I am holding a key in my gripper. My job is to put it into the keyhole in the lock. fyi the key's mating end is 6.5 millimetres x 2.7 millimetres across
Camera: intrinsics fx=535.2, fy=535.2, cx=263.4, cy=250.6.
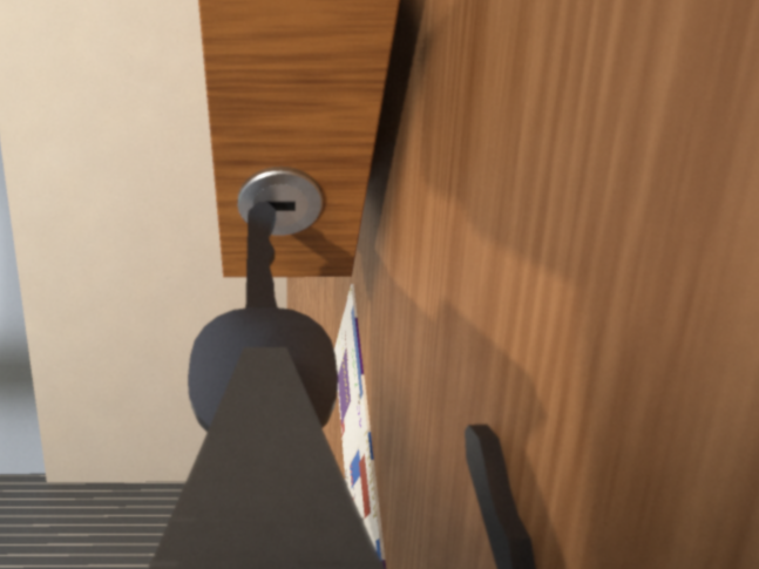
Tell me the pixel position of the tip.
(262, 206)
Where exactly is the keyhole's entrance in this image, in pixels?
(280, 206)
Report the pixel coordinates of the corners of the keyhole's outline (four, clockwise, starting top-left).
(264, 201), (295, 200), (295, 211), (264, 211)
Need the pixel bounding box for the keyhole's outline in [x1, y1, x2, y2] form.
[264, 200, 295, 211]
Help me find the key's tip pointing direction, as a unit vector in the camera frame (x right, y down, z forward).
[0.00, -0.73, 0.68]
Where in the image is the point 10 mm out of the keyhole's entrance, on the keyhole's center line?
(281, 237)
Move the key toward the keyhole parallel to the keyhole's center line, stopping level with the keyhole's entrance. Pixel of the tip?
(262, 205)
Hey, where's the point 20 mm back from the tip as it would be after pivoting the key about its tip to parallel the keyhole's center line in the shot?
(262, 272)
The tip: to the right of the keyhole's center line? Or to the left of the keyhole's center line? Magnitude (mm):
4.0 mm left
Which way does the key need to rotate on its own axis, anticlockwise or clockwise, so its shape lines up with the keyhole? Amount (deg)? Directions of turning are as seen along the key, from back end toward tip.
0°
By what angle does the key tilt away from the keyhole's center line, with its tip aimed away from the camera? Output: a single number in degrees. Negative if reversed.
-1
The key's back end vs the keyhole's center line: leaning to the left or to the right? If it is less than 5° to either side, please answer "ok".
ok
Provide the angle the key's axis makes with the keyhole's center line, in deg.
1
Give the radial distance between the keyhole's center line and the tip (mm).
4.0
